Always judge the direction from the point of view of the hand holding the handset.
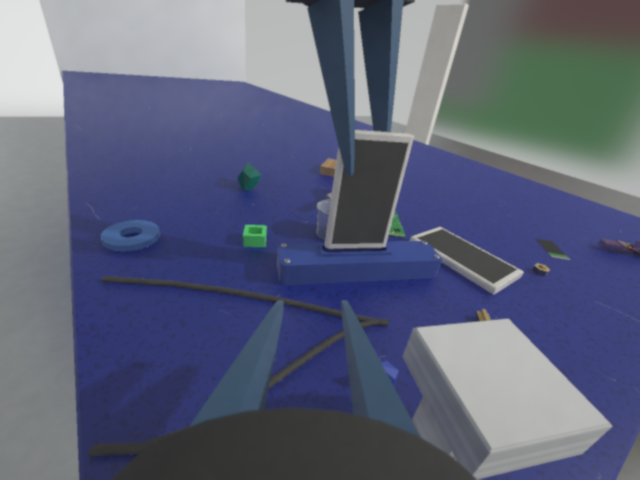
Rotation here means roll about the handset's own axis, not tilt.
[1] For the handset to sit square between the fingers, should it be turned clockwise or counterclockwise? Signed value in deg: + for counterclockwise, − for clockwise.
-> 26.3
